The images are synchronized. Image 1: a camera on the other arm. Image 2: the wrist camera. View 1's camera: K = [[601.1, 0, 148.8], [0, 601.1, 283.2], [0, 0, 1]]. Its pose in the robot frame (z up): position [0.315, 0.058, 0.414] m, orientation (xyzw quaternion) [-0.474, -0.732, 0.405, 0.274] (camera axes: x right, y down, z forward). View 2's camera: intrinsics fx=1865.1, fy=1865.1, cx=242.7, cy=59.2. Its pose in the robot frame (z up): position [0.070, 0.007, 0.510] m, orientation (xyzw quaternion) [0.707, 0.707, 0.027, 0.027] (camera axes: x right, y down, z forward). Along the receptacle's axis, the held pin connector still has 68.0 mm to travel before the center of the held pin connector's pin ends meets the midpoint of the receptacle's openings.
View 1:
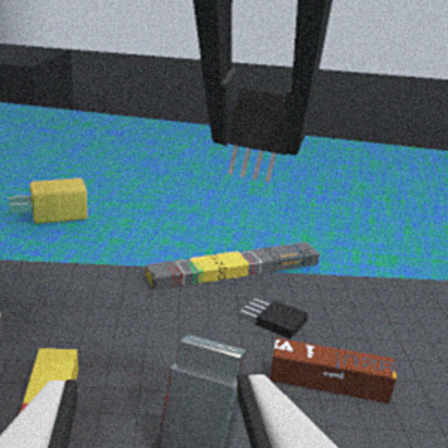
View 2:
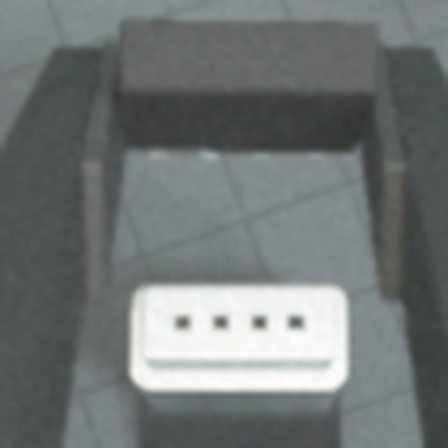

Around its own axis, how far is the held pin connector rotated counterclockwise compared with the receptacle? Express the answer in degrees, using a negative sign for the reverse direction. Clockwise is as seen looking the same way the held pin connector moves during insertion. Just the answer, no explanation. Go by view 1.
0.0
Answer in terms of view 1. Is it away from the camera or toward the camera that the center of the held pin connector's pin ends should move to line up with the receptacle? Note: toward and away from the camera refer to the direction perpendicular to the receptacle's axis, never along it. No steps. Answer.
toward
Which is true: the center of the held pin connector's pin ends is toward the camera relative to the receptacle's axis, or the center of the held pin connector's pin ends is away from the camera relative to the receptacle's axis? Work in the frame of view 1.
away
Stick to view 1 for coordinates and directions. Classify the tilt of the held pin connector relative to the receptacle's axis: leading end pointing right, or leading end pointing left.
left
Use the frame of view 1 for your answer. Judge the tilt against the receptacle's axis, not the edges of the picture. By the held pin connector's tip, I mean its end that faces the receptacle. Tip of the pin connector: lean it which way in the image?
Right
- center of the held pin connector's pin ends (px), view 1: [248, 178]
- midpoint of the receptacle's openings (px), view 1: [213, 344]
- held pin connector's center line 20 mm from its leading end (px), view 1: [260, 126]
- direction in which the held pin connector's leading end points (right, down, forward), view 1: [-0.19, 0.96, 0.22]
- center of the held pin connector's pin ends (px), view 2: [235, 150]
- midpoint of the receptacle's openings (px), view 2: [239, 322]
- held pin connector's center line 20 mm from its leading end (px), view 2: [243, 97]
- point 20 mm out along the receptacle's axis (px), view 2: [238, 299]
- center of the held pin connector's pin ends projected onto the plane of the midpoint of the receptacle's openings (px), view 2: [237, 269]
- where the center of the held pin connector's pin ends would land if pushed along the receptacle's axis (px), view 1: [217, 340]
